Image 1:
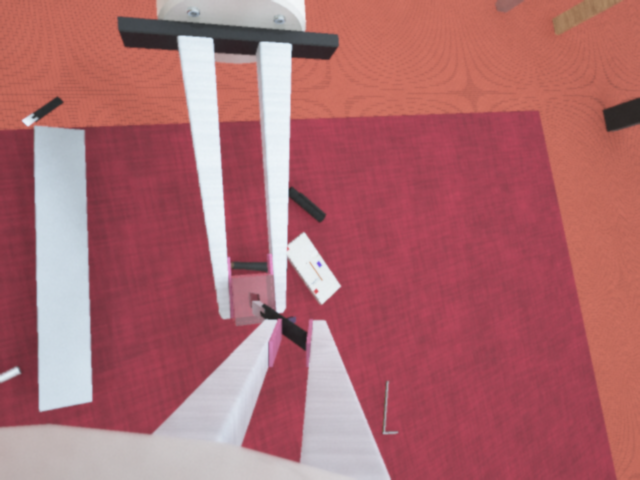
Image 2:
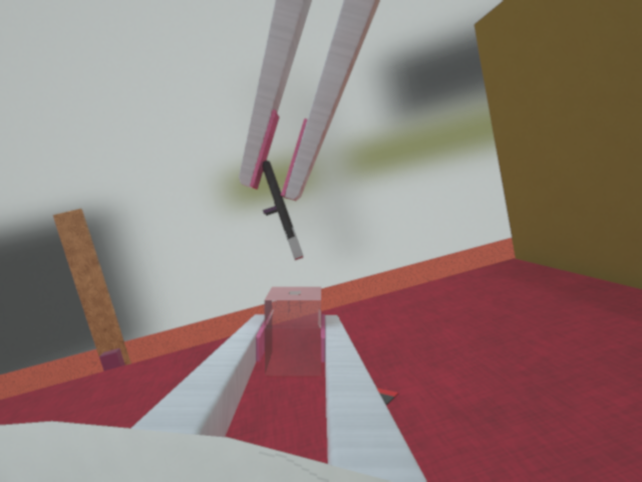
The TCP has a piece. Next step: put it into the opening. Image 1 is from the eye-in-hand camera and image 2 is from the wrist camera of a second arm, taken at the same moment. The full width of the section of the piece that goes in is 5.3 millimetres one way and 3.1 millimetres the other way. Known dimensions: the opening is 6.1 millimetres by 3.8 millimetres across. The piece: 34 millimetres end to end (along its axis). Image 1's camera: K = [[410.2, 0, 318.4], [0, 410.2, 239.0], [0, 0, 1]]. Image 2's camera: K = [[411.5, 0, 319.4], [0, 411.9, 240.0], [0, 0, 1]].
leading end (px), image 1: [255, 306]
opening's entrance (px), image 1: [255, 299]
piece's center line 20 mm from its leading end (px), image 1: [283, 325]
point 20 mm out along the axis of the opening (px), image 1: [262, 304]
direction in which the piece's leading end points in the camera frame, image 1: [-0.60, -0.21, 0.78]
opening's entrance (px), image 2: [294, 292]
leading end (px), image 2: [299, 258]
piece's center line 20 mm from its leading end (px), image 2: [279, 201]
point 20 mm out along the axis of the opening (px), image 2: [294, 230]
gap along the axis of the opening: 10.9 mm
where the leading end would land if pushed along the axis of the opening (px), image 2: [299, 292]
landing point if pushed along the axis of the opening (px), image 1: [252, 303]
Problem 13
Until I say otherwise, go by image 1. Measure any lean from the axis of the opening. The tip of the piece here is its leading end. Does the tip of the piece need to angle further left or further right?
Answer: Further right
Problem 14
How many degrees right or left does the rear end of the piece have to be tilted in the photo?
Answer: 21° left.
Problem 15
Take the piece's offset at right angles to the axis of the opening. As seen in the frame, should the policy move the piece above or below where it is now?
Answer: Above
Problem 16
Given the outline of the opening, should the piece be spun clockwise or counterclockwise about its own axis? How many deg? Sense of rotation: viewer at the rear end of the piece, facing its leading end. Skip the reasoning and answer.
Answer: clockwise, 4 deg
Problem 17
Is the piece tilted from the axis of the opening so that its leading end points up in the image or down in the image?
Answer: up
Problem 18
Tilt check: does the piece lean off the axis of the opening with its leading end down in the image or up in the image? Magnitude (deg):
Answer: up, 14 deg
